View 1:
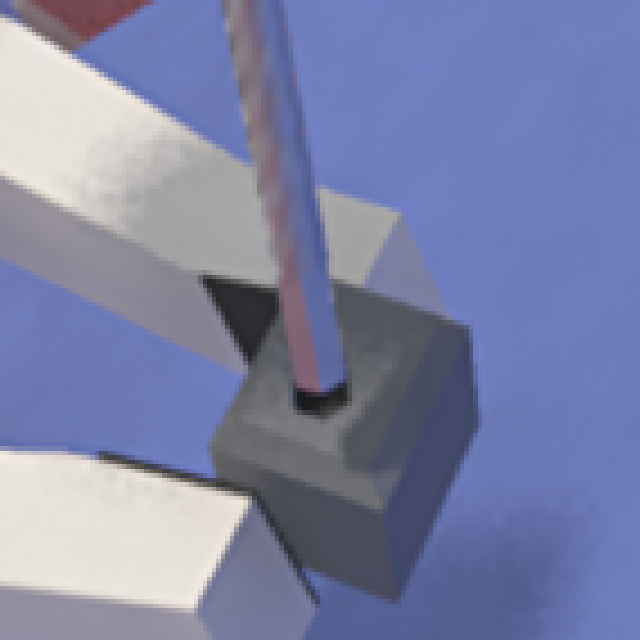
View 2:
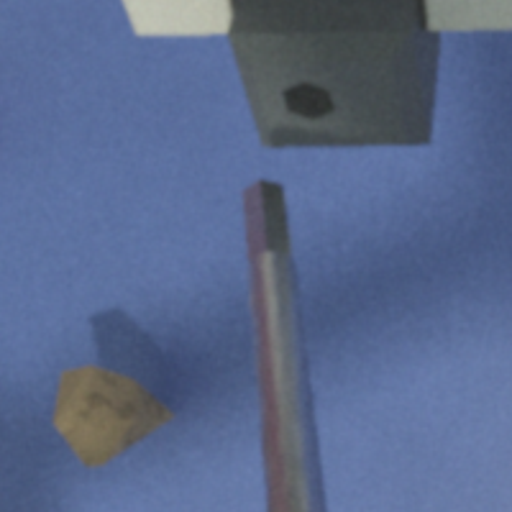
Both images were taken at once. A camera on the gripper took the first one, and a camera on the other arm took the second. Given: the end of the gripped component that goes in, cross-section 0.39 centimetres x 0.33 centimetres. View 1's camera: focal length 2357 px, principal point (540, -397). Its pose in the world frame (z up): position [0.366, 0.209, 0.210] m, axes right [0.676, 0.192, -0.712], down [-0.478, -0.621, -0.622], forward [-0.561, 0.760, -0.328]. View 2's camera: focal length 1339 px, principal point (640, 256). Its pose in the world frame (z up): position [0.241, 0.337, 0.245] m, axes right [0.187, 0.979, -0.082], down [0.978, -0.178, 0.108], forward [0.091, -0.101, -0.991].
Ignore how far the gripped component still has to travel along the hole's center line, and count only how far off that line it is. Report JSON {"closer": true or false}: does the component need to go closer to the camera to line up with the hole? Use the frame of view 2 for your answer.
{"closer": true}
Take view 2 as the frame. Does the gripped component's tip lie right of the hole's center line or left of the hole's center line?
Left
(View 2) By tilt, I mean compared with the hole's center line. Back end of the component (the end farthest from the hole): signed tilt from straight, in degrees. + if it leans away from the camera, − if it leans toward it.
-14°
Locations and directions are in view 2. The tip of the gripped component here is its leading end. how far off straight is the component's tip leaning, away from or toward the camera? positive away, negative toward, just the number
+14°
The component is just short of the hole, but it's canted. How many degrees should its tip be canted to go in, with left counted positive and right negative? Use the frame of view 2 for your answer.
-10°
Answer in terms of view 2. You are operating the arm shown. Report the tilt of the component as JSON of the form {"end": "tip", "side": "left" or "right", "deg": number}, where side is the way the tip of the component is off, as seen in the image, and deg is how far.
{"end": "tip", "side": "left", "deg": 10}
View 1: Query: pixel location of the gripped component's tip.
(321, 375)
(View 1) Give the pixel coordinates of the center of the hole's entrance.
(321, 390)
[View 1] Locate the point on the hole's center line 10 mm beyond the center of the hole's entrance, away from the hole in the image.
(307, 314)
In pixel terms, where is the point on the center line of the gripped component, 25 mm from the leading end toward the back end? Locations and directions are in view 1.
(266, 75)
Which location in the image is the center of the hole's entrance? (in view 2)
(308, 102)
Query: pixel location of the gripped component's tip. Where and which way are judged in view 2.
(264, 195)
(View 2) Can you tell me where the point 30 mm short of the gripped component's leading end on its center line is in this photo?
(291, 456)
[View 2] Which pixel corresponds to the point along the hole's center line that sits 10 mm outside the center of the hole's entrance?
(293, 187)
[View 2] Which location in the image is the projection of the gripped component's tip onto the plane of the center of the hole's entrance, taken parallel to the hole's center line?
(279, 122)
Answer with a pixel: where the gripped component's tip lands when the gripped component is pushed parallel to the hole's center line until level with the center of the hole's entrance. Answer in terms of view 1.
(333, 439)
